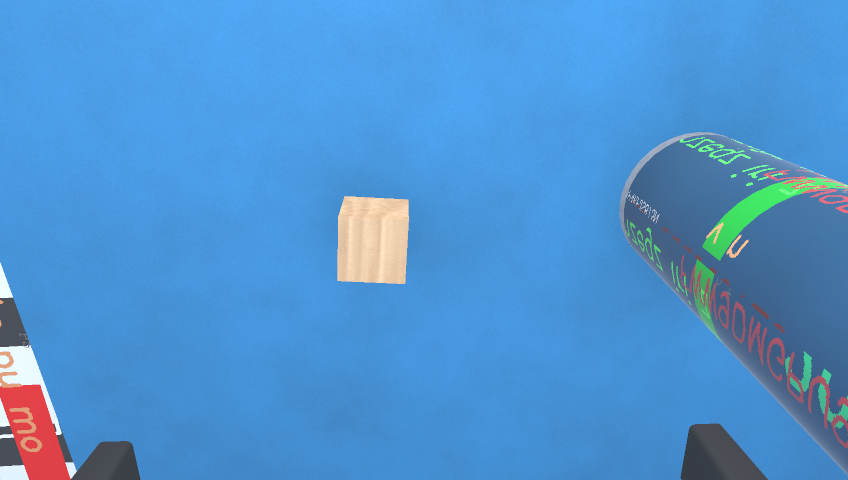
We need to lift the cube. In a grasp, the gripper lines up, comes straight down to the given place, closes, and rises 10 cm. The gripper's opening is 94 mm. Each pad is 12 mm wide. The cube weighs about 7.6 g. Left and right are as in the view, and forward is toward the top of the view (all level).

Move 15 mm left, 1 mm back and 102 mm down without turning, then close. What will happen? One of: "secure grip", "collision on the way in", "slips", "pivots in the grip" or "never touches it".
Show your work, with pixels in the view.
Open fingertips: [220, 251] and [507, 245]
Their height above the table: 28 mm
Way in: clear.
Between the pads: nothing. They close 4 mm short of it.
Answer: never touches it

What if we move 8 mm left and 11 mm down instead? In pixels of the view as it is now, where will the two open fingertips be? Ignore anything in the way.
[119, 426] and [617, 411]

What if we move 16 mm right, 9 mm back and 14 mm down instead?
[258, 452] and [726, 438]

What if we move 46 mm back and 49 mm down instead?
[240, 474] and [582, 463]

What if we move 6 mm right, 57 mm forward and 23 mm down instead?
[174, 110] and [713, 101]
